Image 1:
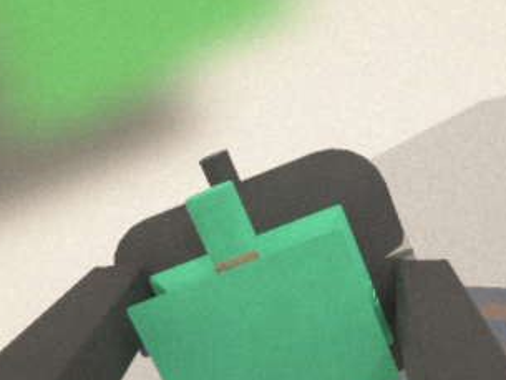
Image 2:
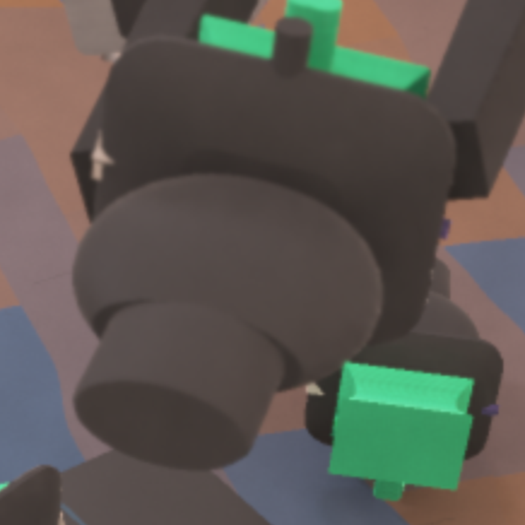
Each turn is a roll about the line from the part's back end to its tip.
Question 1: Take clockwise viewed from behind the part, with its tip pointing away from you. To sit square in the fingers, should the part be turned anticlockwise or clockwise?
clockwise
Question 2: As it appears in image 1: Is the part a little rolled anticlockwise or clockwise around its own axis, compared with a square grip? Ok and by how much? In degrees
anticlockwise, 20°
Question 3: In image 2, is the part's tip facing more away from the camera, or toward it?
toward
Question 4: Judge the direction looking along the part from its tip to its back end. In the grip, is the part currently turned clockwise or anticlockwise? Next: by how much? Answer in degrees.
clockwise, 20°
